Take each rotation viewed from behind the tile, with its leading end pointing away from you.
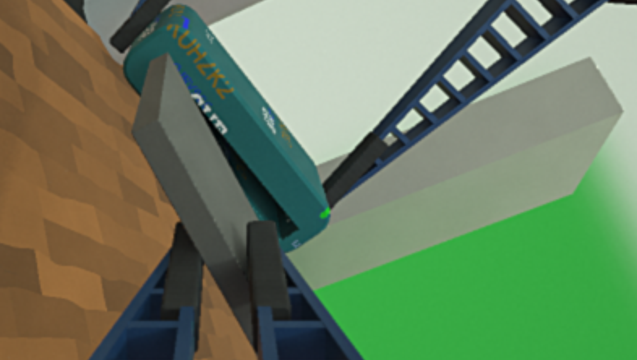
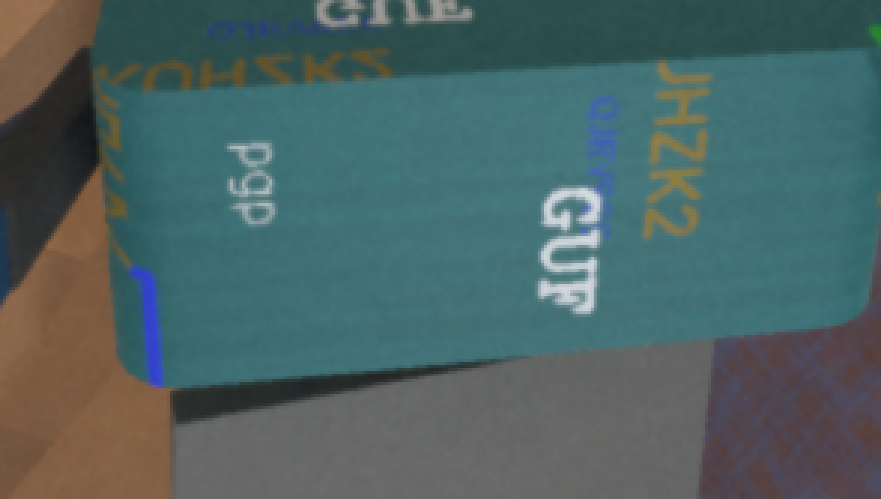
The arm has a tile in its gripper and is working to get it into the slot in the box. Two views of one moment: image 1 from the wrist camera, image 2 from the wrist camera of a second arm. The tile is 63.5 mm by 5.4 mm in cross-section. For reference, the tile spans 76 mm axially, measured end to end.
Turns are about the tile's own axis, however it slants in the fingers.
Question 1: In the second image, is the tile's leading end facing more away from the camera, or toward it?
Toward

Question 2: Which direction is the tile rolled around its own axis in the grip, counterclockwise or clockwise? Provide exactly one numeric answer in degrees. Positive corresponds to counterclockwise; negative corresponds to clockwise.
27

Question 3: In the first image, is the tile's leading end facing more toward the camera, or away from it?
Away
